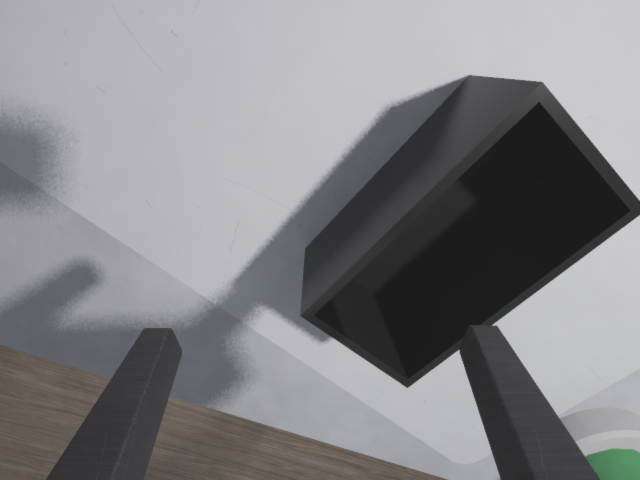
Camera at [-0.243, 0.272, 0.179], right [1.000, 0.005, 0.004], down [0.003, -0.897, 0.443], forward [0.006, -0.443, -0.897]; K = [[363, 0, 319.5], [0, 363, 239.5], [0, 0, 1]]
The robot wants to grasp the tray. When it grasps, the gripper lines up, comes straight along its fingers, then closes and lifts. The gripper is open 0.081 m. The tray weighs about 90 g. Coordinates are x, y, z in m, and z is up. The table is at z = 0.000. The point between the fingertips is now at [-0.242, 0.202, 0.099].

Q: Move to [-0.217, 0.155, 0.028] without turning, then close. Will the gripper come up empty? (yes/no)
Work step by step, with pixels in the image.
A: Open fingertips: [289, 314] and [446, 313]
Their height above the table: 0.028 m
Way in: clear.
The fingers overlap it by 0.035 m from their tips.
They only catch its edge, so the first finger pushes it aside.
Answer: yes

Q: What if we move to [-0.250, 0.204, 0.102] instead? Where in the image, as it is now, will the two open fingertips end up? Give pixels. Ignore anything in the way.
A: [143, 341] and [439, 338]

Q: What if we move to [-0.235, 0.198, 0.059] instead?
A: [231, 274] and [440, 272]
